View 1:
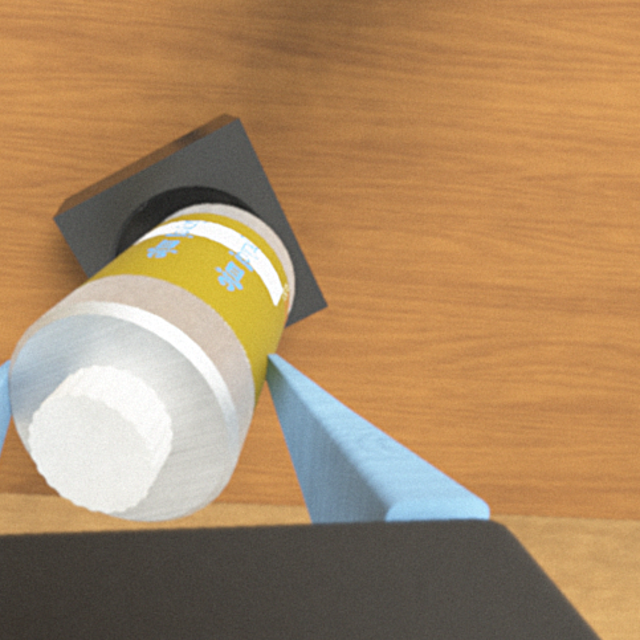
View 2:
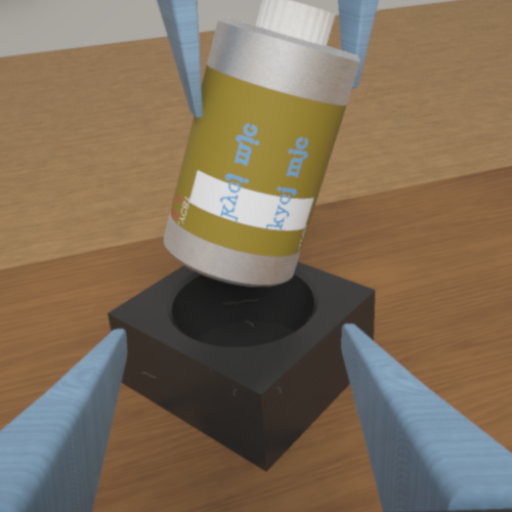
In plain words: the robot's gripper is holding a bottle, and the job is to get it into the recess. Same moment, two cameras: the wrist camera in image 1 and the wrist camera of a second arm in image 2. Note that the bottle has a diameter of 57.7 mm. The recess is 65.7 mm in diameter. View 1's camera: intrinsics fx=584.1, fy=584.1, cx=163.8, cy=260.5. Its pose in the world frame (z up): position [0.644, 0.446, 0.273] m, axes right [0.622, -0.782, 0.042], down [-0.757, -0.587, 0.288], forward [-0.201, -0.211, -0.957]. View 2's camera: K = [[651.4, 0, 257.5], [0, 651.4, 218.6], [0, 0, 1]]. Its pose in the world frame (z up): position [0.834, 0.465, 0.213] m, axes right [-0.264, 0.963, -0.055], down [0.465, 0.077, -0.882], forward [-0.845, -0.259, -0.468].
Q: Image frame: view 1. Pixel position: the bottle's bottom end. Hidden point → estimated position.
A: (216, 278)
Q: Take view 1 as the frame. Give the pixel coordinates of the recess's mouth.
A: (192, 268)
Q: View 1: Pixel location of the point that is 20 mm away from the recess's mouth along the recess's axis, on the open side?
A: (197, 284)
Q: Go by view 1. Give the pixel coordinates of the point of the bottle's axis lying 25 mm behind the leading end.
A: (198, 304)
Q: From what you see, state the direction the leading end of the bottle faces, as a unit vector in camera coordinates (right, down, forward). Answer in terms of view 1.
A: [0.33, -0.32, 0.89]
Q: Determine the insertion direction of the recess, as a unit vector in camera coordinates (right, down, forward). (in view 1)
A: [-0.04, -0.29, 0.96]
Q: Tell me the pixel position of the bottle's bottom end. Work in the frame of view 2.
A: (228, 258)
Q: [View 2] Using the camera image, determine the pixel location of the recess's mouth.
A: (242, 298)
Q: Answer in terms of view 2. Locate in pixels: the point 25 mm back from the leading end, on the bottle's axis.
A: (243, 204)
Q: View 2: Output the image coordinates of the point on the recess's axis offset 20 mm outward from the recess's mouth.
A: (239, 261)
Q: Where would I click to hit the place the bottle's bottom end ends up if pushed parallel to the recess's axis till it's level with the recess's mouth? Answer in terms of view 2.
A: (232, 307)
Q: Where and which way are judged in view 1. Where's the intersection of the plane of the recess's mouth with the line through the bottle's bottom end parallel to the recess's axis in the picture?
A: (208, 258)
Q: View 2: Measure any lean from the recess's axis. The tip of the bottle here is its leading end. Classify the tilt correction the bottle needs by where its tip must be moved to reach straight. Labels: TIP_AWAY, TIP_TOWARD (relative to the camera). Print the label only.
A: TIP_AWAY
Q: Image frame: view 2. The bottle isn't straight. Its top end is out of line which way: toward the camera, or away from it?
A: away
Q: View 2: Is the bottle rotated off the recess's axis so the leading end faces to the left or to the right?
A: Left
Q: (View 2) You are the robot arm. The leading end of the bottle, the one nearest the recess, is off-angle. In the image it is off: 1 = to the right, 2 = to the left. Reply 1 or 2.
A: 2
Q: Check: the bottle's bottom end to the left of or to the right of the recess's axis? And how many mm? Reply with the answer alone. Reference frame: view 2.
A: 4.9 mm left
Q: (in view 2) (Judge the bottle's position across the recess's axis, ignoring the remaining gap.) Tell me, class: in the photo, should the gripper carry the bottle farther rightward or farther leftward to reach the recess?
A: It should carry it farther rightward.
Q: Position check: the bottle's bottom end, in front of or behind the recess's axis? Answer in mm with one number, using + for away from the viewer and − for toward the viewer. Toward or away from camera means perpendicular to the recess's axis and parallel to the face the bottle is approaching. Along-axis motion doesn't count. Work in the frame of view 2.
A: -6.1
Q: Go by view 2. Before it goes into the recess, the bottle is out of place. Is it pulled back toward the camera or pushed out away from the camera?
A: Pulled back
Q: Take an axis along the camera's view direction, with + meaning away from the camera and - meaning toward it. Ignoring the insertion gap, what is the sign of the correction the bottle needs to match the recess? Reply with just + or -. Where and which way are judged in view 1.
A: +
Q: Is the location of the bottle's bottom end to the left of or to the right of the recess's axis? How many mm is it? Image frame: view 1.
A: 7.6 mm right
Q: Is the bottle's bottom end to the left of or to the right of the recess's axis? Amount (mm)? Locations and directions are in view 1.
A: 7.6 mm right
